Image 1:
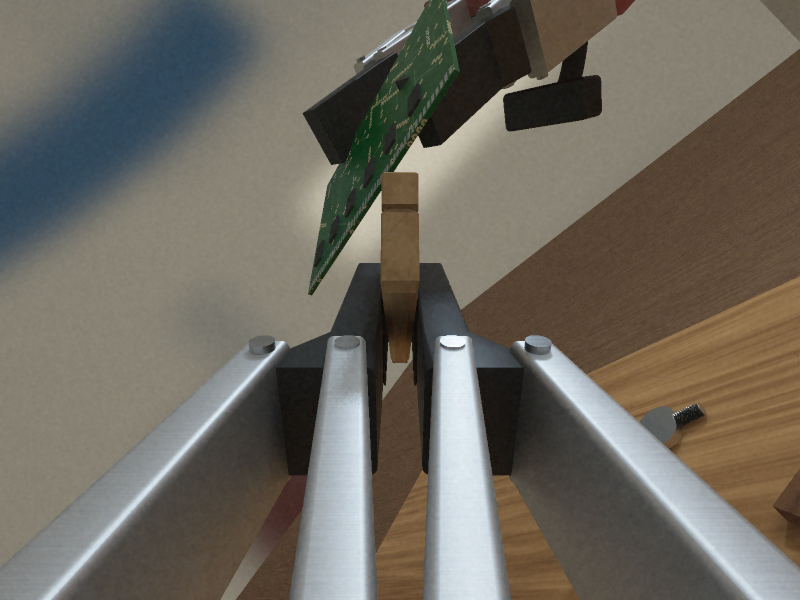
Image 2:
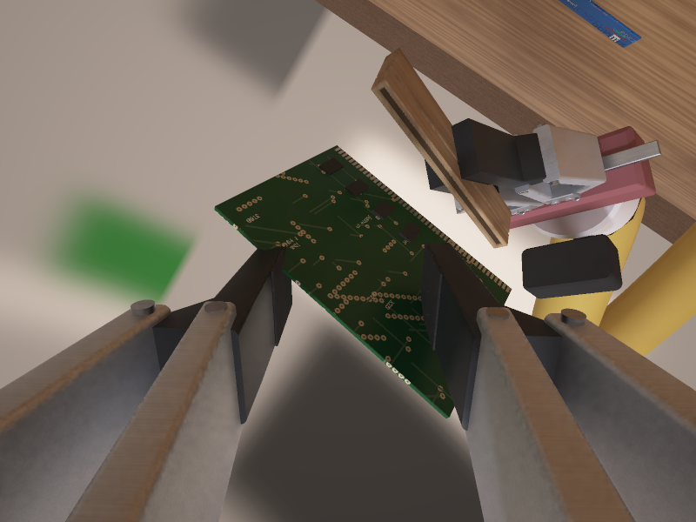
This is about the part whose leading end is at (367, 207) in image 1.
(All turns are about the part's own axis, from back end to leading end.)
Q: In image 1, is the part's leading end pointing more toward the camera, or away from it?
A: toward
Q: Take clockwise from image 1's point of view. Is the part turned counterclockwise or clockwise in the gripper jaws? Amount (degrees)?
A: counterclockwise, 26.9 degrees
